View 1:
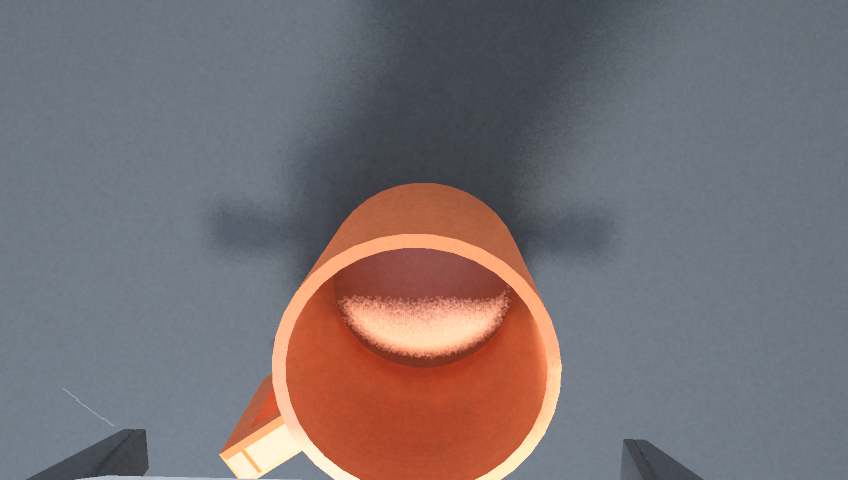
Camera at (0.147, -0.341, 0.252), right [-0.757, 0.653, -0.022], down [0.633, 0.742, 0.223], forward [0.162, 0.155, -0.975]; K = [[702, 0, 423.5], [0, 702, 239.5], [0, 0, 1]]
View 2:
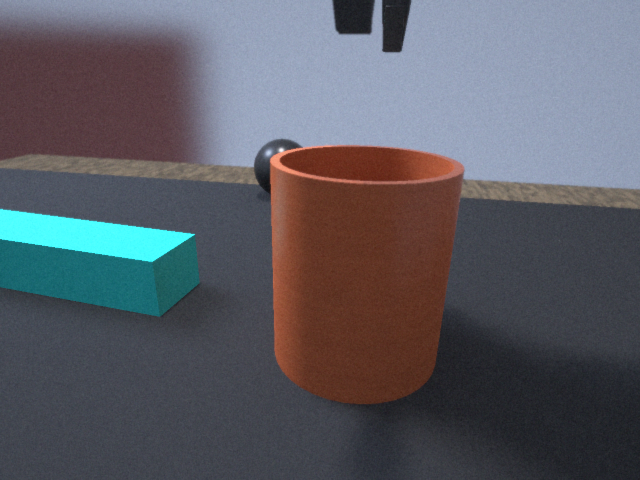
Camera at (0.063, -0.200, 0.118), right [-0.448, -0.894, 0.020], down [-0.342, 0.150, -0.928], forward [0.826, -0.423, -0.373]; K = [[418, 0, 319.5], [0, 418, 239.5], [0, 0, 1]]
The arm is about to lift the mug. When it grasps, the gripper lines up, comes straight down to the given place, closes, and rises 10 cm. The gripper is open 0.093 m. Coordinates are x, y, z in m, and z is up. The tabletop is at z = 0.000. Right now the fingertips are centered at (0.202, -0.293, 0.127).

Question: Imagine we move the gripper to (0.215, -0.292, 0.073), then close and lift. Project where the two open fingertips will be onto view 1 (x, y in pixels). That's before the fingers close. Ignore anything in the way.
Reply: (199, 378) and (536, 384)

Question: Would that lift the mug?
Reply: No.

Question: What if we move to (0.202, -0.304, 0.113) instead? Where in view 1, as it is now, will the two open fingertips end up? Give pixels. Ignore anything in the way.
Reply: (140, 381) and (574, 389)

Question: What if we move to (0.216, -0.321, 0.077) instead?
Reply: (112, 310) and (465, 316)

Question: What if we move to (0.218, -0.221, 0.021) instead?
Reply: (376, 462) and (633, 467)

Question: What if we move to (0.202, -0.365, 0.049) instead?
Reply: (79, 138) and (400, 142)
